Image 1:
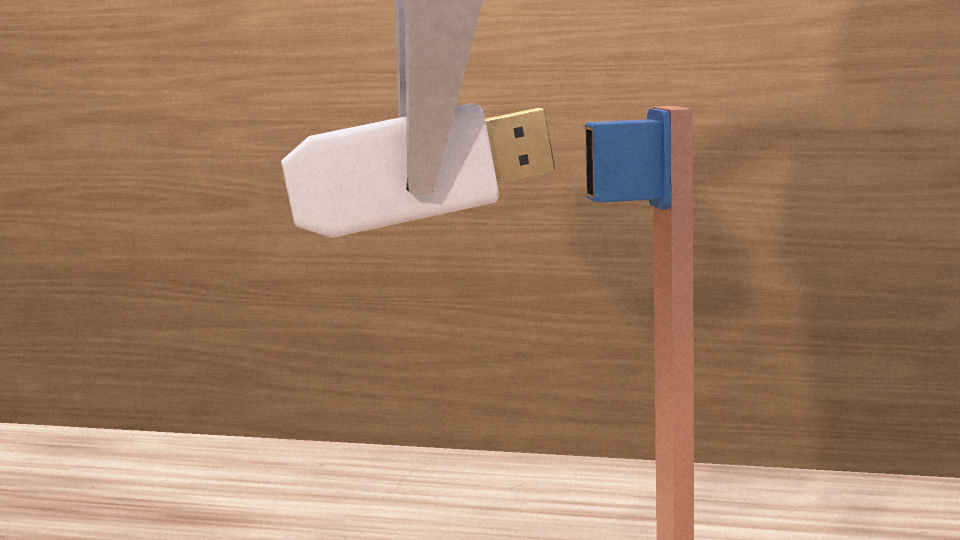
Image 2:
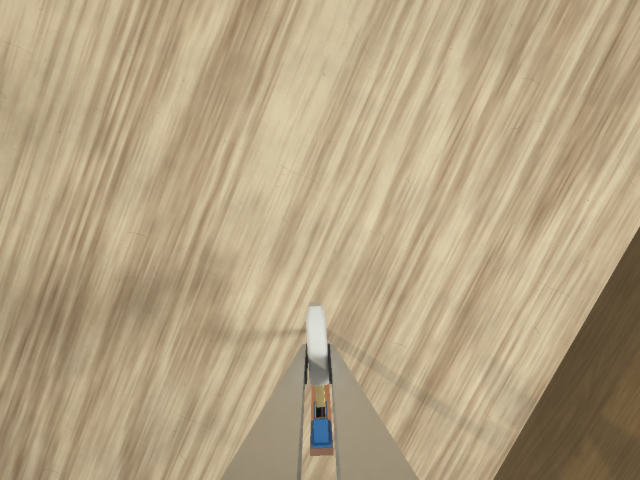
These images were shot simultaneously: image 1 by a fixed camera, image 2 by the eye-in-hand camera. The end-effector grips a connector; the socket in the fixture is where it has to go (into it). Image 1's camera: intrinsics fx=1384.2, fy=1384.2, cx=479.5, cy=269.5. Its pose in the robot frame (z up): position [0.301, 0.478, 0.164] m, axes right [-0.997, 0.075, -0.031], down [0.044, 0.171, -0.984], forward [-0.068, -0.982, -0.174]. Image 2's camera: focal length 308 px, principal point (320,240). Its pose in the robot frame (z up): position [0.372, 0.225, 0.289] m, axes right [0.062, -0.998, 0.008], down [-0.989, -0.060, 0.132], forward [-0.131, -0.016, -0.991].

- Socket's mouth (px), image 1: (589,162)
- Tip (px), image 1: (547,139)
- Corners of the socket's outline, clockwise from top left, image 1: (586,128), (592,130), (593,196), (587,193)
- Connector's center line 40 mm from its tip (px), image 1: (341,182)
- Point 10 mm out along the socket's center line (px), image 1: (538,164)
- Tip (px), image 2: (321,401)
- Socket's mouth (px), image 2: (320,409)
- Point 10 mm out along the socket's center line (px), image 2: (319,392)
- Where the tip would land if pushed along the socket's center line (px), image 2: (321,415)
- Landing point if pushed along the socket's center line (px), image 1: (588,137)

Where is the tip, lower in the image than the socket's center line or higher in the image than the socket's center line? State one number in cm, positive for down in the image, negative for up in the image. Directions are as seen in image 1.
-0.5

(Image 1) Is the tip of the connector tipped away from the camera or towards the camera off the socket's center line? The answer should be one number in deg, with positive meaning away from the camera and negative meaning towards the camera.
1

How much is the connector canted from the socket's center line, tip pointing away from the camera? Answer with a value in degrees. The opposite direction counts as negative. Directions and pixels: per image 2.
-9

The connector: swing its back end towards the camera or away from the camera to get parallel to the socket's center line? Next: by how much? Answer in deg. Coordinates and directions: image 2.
Towards, 9°
